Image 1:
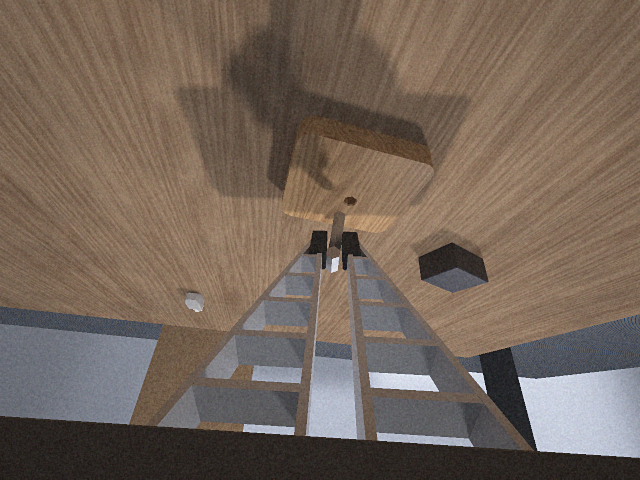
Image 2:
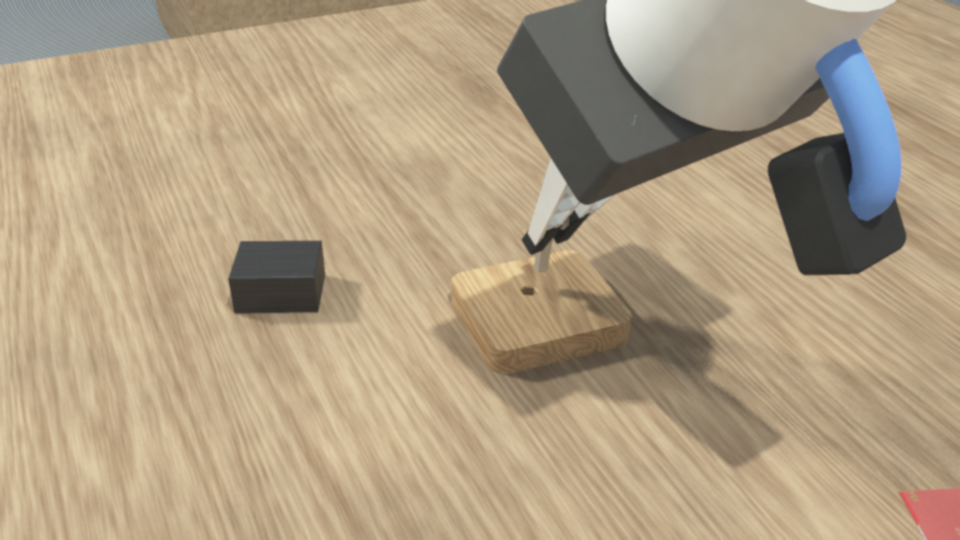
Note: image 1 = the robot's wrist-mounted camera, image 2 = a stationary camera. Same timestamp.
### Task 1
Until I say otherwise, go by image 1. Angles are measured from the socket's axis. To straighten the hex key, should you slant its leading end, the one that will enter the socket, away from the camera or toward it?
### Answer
toward
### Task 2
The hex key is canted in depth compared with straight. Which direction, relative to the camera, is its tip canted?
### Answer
Away from the camera
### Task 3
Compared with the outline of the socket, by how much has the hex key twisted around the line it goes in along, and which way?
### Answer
Anticlockwise, 15.1°.
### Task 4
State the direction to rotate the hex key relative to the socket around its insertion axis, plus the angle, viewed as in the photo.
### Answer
clockwise, 15.1°
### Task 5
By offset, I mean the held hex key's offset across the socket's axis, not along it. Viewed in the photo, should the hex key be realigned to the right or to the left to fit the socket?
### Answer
Right
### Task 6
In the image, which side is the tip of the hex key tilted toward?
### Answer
Right
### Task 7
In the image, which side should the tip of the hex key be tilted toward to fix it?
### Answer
Left
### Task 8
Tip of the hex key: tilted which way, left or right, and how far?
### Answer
5.2° to the right
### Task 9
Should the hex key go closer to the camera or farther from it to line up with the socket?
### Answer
Farther
